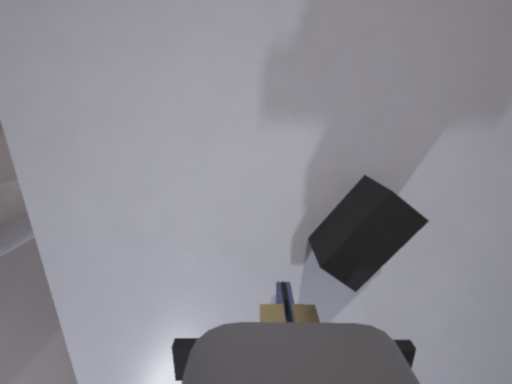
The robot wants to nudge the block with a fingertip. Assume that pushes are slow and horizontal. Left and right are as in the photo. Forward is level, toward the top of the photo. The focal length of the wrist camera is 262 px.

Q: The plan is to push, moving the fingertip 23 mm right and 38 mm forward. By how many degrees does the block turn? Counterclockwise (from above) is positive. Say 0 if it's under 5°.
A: -10

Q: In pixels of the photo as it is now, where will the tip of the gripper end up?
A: (322, 242)

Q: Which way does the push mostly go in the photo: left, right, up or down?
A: up

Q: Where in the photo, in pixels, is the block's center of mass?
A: (360, 230)
